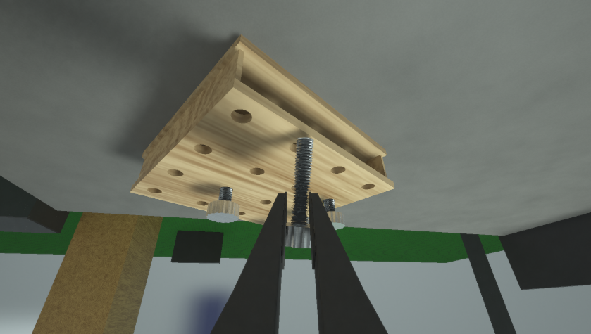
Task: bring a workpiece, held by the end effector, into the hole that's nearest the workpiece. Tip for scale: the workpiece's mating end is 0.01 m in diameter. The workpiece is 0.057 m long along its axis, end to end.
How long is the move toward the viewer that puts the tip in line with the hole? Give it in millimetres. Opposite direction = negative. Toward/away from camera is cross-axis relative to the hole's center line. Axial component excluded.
-13

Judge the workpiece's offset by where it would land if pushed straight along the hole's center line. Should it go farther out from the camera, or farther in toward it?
Farther out from the camera, 13 mm.

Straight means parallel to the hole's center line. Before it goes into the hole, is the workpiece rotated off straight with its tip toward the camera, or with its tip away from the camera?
It's rotated with its tip toward the camera.

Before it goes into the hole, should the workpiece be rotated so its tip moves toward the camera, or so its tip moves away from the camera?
It should be rotated so its tip moves away from the camera.

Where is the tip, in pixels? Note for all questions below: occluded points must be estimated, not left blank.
x=305, y=139

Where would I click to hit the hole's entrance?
x=297, y=147

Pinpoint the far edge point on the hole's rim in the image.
x=298, y=152

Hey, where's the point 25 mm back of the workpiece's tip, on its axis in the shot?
x=301, y=183

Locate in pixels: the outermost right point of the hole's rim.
x=306, y=147

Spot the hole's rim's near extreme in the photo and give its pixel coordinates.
x=297, y=142

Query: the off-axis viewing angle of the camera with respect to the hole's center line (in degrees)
55.5

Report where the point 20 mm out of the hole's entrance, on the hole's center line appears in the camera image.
x=298, y=176

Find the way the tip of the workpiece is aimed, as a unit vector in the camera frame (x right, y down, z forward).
[0.08, -0.99, 0.12]

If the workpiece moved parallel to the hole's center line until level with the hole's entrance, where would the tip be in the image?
x=305, y=134

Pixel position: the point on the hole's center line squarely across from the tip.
x=298, y=152
